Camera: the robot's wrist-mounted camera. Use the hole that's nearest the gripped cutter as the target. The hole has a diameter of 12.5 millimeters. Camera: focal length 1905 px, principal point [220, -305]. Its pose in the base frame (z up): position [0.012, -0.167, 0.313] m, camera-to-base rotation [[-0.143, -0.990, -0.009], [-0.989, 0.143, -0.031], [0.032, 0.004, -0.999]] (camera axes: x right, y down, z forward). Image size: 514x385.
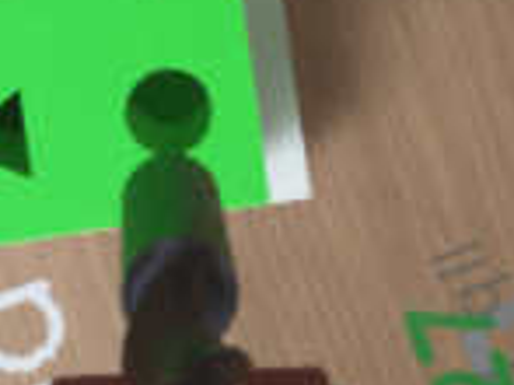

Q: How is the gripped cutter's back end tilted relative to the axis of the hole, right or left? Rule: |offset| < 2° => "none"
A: none
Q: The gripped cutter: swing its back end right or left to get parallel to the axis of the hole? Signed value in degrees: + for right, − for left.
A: -1
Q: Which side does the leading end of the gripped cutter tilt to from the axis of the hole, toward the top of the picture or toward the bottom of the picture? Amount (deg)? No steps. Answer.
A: 1° down
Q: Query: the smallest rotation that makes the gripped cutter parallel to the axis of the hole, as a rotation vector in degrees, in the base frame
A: [-1, 0, 0]
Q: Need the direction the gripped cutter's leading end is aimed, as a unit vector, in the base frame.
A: [-0.01, 0.02, -1.00]
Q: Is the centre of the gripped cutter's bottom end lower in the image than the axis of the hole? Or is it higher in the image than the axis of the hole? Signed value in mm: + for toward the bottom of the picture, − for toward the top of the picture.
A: +1.4
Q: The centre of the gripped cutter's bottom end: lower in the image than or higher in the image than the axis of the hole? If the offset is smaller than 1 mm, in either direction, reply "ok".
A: lower
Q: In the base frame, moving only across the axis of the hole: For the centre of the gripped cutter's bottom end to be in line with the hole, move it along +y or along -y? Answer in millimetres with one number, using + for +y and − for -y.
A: -0.2
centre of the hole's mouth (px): [168, 112]
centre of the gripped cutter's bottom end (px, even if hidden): [170, 199]
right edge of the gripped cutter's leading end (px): [210, 199]
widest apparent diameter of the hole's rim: 89 px
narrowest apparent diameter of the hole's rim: 87 px
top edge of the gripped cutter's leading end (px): [170, 159]
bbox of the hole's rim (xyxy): [124, 68, 212, 156]
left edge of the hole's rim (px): [124, 112]
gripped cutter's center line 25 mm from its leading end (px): [176, 260]
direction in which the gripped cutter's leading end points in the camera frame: [-0.05, 0.01, 1.00]
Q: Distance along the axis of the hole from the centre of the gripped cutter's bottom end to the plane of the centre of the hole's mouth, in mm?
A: Hard to tell from nearly end-on: probably 19 to 47 mm. A side view would help.
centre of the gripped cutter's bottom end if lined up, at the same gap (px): [170, 188]
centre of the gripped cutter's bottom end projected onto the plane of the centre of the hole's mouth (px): [168, 122]
